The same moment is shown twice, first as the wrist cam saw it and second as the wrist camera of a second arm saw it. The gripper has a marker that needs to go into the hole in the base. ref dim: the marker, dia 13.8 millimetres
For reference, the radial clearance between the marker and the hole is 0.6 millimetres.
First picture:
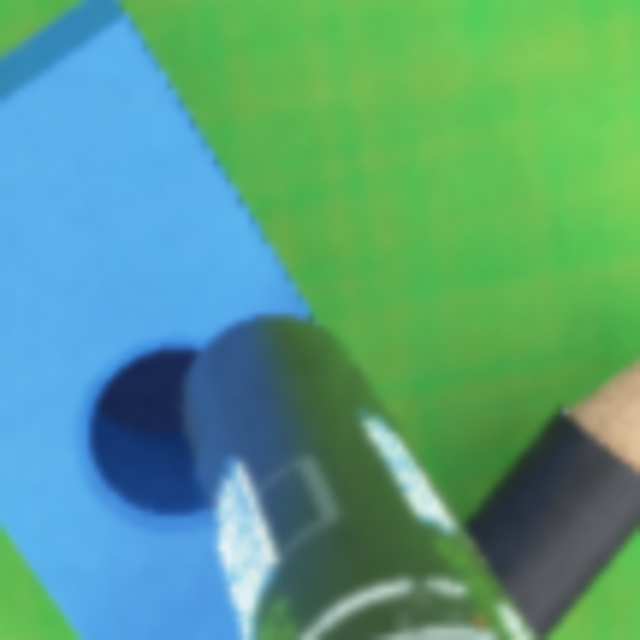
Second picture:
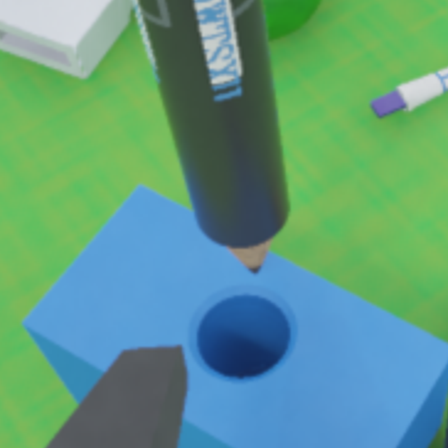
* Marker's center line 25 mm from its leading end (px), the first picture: (283,427)
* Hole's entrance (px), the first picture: (176,436)
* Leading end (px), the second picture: (255,270)
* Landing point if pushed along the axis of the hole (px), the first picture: (247,347)
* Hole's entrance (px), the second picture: (242,332)
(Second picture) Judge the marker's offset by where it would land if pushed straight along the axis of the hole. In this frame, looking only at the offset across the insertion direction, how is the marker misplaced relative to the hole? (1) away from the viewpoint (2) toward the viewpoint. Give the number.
1
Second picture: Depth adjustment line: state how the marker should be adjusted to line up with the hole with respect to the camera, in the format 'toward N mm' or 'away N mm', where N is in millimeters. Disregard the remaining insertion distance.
toward 8.7 mm
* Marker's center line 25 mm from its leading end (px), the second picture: (235,175)
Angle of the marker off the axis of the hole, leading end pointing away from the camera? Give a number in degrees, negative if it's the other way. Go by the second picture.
-1
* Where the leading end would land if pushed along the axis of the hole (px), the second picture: (257,280)
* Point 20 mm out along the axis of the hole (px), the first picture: (193,503)
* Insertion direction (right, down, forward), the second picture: [0.02, 0.47, 0.88]
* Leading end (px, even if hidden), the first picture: (250,355)
